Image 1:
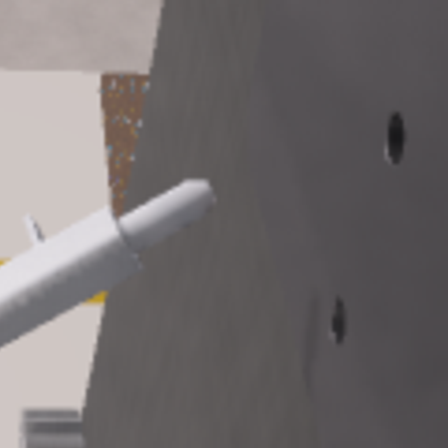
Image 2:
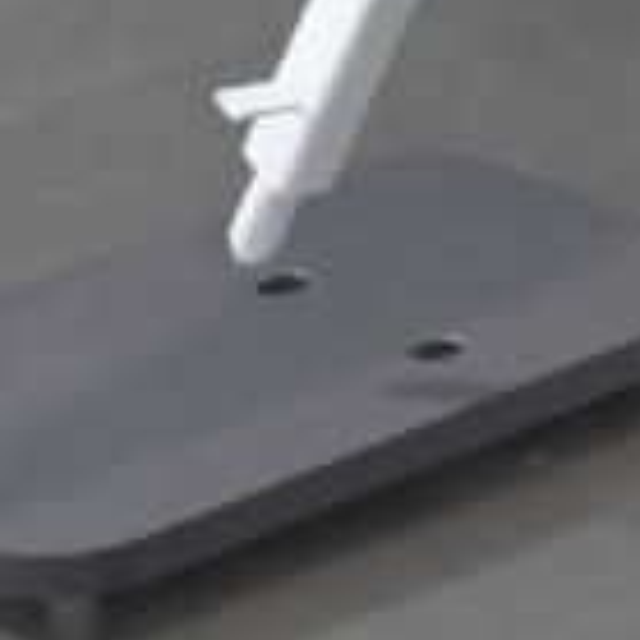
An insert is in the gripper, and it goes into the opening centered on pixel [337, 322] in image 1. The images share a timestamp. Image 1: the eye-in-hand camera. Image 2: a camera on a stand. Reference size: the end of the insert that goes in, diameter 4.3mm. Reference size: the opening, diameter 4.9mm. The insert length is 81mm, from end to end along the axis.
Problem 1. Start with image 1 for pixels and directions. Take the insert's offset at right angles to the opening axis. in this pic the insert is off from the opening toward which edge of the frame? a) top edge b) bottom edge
a
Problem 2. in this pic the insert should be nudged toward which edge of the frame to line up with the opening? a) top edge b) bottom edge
b
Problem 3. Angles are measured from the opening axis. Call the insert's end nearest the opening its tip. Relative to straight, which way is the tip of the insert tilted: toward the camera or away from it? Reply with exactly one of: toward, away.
toward
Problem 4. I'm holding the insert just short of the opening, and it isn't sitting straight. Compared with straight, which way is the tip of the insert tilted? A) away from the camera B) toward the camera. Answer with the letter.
B
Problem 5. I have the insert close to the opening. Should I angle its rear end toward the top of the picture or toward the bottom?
Top
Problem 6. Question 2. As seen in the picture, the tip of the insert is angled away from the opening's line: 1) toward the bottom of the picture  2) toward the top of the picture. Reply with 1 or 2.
2
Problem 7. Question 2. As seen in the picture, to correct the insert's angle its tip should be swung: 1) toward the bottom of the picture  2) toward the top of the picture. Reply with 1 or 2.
1
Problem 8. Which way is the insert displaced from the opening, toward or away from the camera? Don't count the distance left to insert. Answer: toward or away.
away
